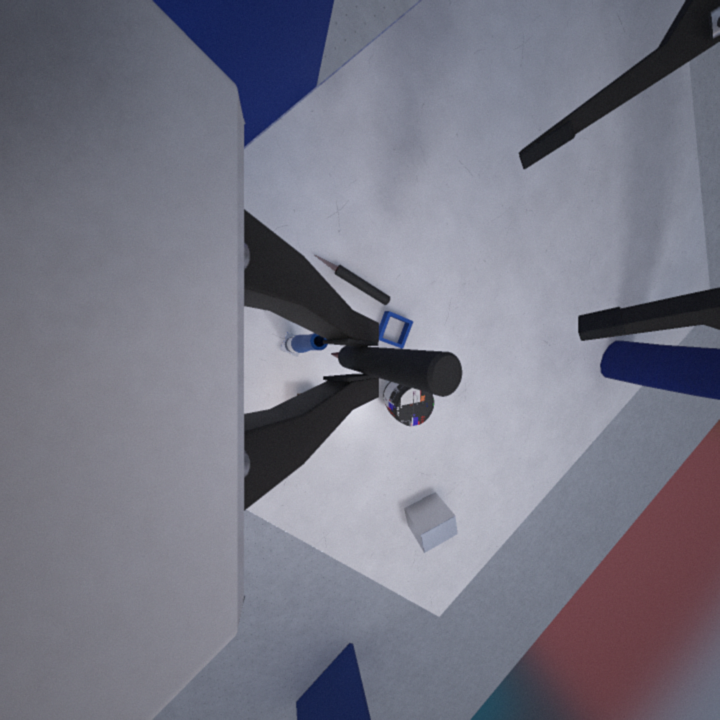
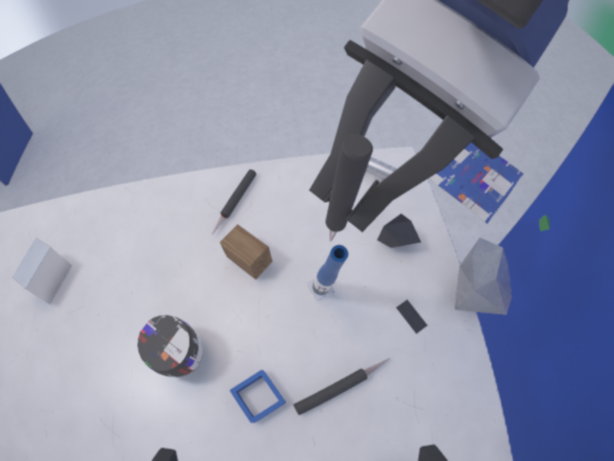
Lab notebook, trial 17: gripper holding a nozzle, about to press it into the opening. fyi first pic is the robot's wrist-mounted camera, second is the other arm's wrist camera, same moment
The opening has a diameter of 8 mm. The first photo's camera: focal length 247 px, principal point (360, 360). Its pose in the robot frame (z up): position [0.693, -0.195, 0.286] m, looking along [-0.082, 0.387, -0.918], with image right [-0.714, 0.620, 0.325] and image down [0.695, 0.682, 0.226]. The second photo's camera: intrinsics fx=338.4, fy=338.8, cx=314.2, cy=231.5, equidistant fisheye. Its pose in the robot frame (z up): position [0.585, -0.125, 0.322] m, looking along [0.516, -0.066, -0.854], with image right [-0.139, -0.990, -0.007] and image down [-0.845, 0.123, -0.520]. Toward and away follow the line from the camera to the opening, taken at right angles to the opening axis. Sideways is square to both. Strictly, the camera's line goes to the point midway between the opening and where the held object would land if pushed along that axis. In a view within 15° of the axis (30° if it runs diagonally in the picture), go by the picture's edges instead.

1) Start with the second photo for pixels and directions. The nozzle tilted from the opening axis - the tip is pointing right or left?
right
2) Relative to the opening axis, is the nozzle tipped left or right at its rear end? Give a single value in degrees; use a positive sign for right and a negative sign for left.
-2
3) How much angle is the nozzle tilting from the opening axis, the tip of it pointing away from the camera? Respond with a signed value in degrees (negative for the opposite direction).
0
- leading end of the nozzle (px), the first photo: (331, 353)
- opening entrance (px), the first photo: (319, 341)
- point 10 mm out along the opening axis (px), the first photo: (323, 340)
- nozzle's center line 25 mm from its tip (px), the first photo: (346, 356)
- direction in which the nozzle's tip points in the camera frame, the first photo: [-0.41, -0.08, 0.91]
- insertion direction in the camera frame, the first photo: [-0.41, -0.03, 0.91]
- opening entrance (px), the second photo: (339, 253)
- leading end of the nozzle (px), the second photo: (330, 240)
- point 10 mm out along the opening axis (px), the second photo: (342, 248)
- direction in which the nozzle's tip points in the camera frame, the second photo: [-0.06, 0.38, 0.92]
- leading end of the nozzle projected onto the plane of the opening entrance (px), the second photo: (327, 249)
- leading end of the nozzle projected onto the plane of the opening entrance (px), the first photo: (323, 353)
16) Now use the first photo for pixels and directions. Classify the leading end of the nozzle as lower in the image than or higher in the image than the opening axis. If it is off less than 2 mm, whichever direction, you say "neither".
lower
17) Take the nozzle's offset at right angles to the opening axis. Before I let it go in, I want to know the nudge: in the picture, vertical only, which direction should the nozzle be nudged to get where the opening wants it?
Up
